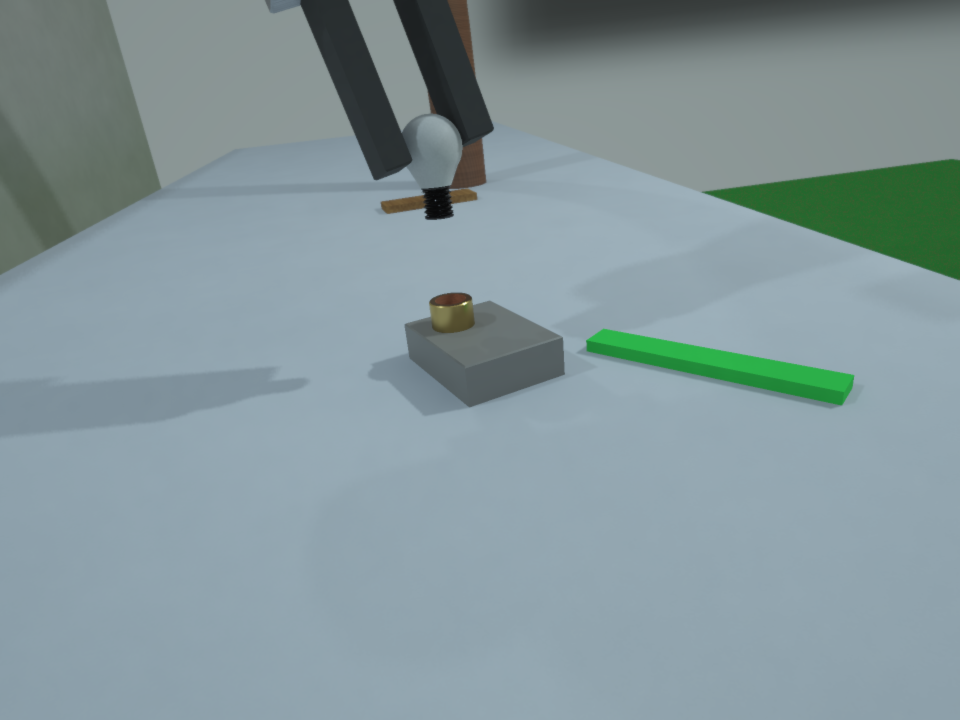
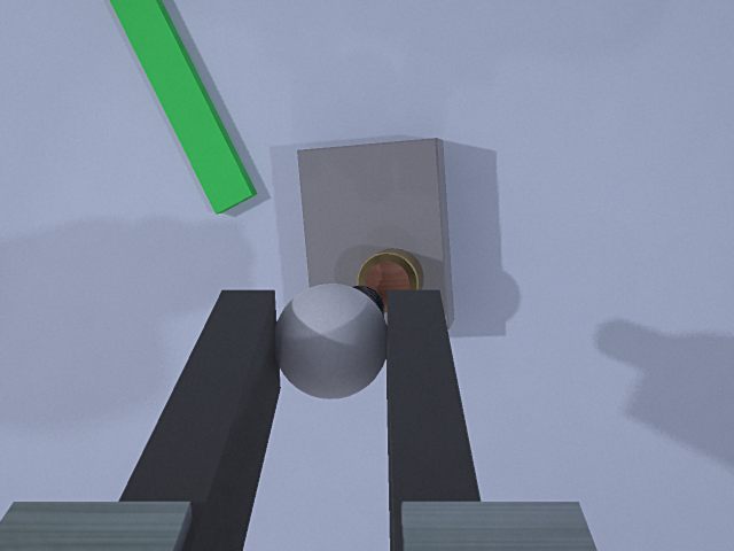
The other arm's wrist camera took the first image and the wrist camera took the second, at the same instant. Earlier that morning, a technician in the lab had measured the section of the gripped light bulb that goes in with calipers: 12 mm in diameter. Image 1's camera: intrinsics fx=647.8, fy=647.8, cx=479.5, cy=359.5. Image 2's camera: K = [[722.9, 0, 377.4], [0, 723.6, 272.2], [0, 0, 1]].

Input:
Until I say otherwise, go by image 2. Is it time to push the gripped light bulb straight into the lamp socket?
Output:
Not yet. Tilt the gripped light bulb's tail end 4° toward the top of the picture, pivoting on its leading end. Shift the gripped light bulb 0.9 mm toward the top of the picture. Then guide it straight in.

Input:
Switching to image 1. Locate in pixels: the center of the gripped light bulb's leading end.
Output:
(439, 217)

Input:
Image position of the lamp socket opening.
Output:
(450, 299)

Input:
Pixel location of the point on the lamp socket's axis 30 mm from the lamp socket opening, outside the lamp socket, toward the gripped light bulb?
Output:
(441, 227)

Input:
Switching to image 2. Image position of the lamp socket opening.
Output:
(387, 283)

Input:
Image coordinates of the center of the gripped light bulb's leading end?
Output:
(362, 308)

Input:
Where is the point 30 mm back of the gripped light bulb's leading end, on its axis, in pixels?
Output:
(326, 346)

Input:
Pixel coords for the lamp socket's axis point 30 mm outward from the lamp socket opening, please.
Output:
(365, 301)

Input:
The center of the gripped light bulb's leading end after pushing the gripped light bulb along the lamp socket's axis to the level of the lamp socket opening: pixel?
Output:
(387, 286)

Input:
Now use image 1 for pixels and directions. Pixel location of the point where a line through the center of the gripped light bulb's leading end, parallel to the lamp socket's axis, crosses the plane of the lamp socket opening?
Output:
(449, 298)

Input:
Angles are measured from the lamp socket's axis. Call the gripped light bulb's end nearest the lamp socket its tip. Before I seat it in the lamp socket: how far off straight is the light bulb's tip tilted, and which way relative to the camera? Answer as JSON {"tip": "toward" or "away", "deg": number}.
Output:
{"tip": "toward", "deg": 5}

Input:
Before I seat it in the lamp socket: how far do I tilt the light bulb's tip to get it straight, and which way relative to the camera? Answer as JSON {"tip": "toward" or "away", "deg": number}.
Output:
{"tip": "away", "deg": 5}
